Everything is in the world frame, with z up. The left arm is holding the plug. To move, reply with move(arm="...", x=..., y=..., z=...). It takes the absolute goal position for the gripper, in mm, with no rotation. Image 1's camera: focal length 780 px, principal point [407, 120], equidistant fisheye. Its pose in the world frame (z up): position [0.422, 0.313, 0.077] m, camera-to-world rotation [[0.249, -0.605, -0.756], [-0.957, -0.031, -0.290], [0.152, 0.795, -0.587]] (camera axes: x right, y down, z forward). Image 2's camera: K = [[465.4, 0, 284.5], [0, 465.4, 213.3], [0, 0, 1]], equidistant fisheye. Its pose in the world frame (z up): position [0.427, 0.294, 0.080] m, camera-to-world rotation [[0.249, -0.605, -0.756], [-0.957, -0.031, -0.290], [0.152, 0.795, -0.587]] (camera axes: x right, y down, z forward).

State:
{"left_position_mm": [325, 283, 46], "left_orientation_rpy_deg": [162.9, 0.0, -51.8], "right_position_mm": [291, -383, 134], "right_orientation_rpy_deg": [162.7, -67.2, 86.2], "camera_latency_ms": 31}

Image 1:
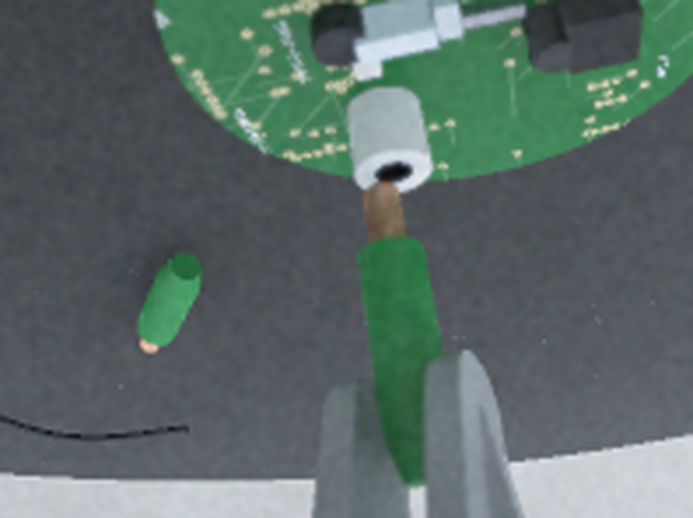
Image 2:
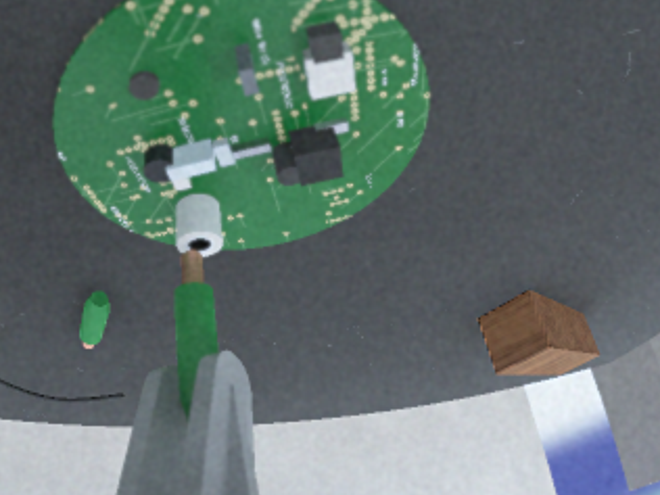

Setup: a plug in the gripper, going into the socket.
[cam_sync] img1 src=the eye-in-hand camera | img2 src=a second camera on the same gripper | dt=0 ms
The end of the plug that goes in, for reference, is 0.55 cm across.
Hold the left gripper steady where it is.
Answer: move(arm="left", x=325, y=283, z=46)
